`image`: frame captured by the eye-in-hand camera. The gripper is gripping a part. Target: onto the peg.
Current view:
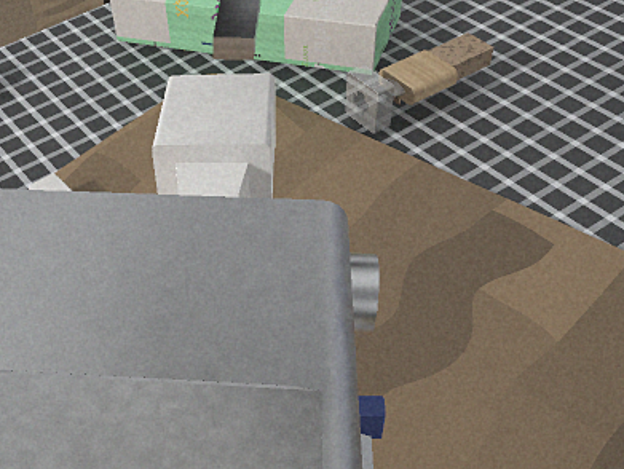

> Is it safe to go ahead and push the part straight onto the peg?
Not yet. Twist the part 3° clockwise, as seen from its tail end. Then guide it straight on.
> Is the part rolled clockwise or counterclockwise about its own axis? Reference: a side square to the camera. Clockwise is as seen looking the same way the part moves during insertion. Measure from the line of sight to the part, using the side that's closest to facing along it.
Counterclockwise
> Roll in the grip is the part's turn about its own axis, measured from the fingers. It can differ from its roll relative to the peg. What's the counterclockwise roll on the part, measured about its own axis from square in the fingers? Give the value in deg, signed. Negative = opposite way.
3
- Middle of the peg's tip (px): (233, 48)
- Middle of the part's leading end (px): (223, 112)
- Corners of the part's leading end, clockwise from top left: (167, 74), (274, 72), (275, 147), (175, 148)
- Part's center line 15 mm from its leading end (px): (213, 179)
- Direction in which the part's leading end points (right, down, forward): [0.09, -0.74, 0.66]
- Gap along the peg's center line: 17 mm
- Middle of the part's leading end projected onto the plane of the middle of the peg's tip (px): (233, 50)
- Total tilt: 1°
